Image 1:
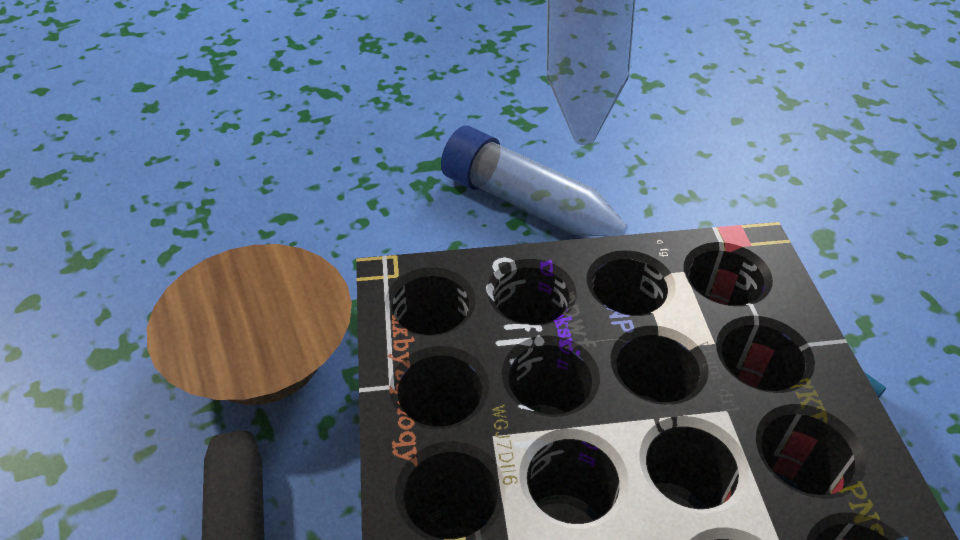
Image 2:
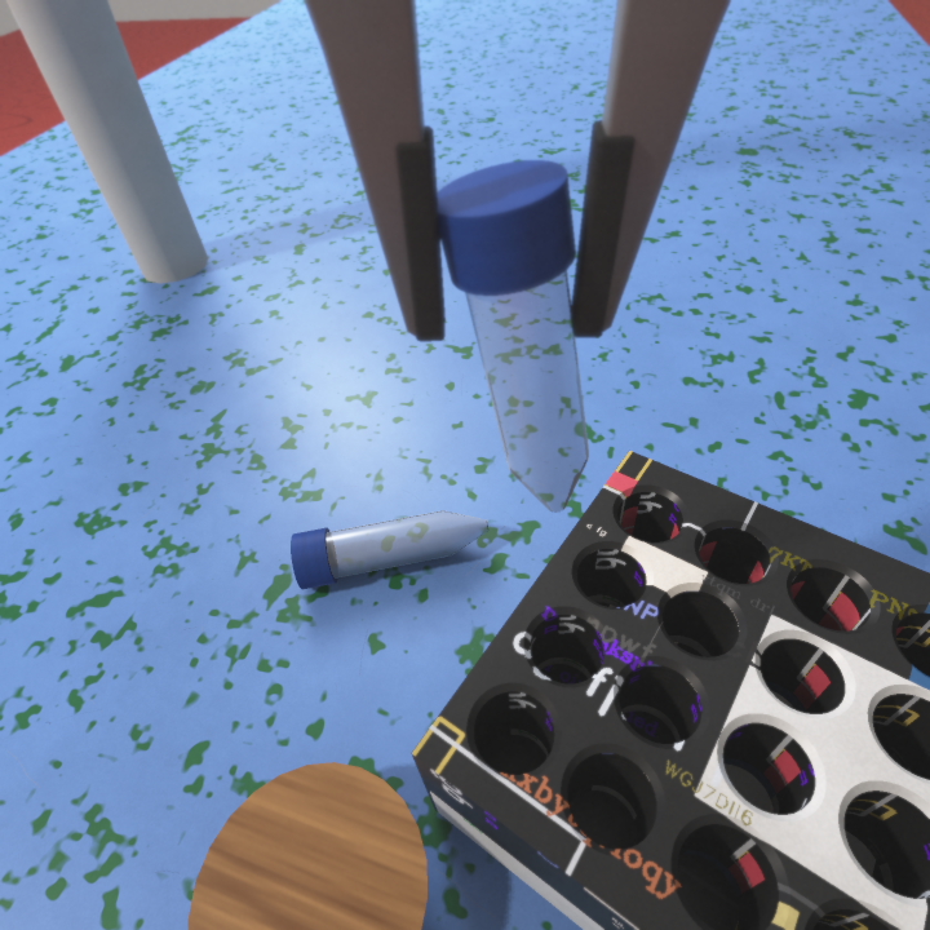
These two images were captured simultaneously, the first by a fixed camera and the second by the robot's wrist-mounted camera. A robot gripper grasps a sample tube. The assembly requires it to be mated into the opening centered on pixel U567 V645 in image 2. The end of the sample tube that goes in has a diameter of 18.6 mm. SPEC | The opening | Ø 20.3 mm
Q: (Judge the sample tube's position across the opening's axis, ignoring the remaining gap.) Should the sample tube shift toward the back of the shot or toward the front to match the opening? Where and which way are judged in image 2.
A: Toward the front

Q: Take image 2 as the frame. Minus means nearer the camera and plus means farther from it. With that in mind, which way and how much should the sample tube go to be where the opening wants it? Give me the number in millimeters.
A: -16.8 mm

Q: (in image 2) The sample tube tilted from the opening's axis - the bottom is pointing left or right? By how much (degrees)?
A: right, 9.4°

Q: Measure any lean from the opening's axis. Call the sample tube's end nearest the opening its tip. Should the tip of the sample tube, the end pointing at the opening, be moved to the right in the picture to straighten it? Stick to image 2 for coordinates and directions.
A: No

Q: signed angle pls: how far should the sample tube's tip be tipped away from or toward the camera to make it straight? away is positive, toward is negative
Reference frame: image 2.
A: +3.1°

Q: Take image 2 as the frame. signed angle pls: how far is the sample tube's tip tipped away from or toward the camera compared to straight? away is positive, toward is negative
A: -3.1°
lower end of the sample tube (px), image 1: (584, 140)
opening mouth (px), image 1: (531, 291)
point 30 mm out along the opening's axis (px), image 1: (538, 207)
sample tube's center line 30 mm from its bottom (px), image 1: (590, 16)
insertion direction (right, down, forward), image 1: [0.00, 0.68, 0.73]
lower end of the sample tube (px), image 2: (556, 505)
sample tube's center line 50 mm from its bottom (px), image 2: (524, 329)
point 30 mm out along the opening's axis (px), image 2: (573, 586)
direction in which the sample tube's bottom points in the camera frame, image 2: [0.22, 0.72, 0.66]
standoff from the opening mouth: 38.9 mm
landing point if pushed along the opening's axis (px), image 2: (551, 589)
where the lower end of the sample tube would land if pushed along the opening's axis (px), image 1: (569, 253)

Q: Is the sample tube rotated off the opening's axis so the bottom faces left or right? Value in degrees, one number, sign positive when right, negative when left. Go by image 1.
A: +3.8

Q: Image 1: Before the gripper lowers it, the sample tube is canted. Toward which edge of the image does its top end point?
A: Left

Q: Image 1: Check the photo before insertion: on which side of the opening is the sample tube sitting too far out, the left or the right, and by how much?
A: The right, 9.1 mm

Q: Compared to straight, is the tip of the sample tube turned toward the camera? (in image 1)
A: Yes

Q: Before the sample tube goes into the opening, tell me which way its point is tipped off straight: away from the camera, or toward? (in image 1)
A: Toward
